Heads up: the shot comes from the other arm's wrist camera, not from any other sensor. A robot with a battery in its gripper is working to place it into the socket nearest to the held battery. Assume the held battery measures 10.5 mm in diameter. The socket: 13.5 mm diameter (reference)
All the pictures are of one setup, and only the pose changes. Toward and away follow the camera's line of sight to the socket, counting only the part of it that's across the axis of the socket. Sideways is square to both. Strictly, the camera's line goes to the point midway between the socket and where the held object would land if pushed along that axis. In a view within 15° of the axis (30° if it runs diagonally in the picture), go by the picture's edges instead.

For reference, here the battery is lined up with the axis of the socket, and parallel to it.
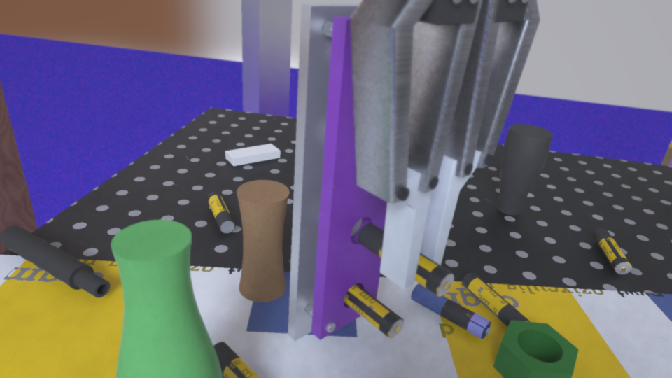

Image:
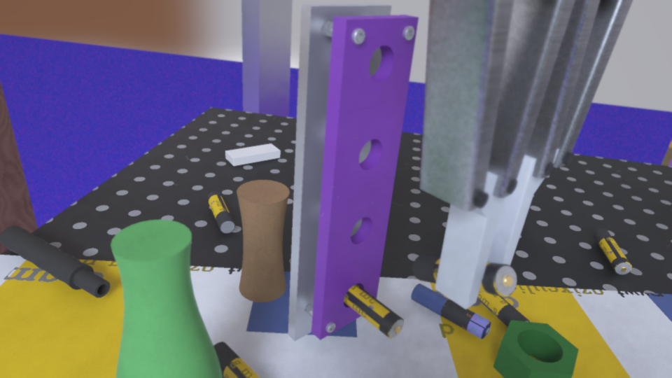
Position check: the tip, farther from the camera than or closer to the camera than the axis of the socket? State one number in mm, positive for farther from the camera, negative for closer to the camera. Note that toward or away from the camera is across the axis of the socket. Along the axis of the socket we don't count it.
5

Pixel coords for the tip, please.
(422, 267)

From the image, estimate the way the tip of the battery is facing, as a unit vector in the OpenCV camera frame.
[-0.45, 0.06, 0.89]

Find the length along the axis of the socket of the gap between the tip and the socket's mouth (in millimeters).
32 mm

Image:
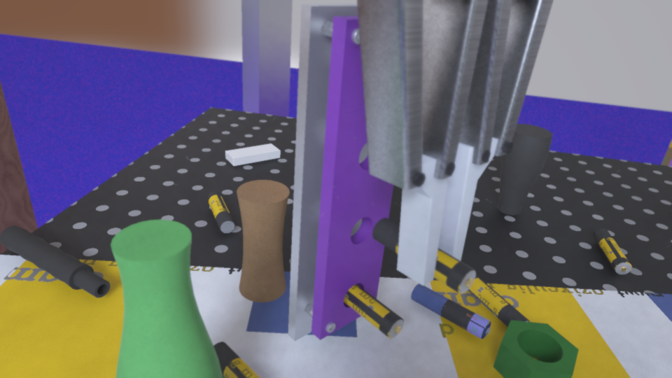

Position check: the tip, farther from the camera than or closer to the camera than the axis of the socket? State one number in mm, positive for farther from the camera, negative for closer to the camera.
-4

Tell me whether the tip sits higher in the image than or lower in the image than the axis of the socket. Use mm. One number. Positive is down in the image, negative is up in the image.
-5

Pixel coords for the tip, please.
(380, 228)

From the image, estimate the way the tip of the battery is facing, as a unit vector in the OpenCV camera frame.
[-0.66, -0.39, 0.64]

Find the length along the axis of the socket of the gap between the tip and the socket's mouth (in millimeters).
11 mm

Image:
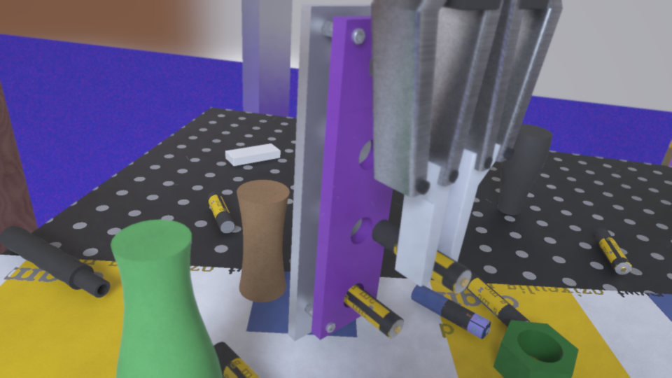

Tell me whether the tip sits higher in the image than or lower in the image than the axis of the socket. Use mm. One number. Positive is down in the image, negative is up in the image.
-5

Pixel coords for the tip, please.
(380, 229)

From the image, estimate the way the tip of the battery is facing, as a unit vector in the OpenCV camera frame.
[-0.63, -0.38, 0.67]

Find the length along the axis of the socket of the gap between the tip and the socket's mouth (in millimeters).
8 mm

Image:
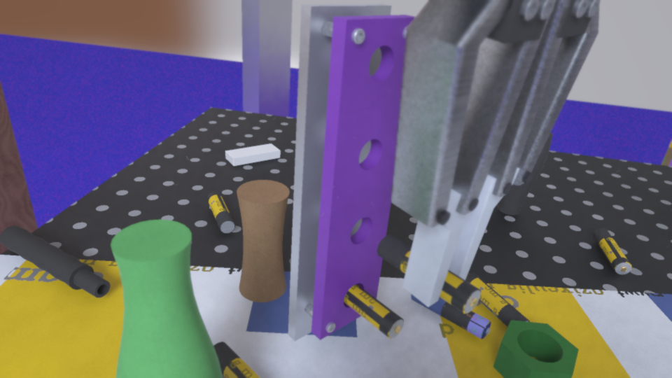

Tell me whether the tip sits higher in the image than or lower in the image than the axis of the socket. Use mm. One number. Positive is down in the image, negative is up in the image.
0

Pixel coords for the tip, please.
(385, 245)

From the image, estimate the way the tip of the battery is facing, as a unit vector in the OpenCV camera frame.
[-0.66, -0.39, 0.64]

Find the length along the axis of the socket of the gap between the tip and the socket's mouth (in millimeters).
14 mm

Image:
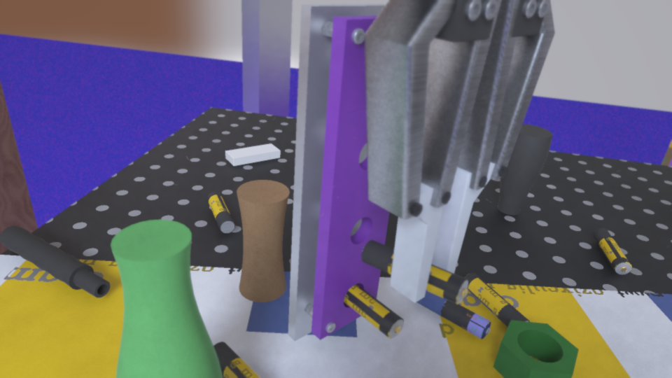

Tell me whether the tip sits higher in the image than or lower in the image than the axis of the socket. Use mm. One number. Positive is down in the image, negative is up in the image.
6

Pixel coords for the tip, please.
(367, 250)

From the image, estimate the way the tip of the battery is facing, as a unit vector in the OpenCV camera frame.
[-0.80, -0.29, 0.53]

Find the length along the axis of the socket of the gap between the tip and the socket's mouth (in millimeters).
8 mm
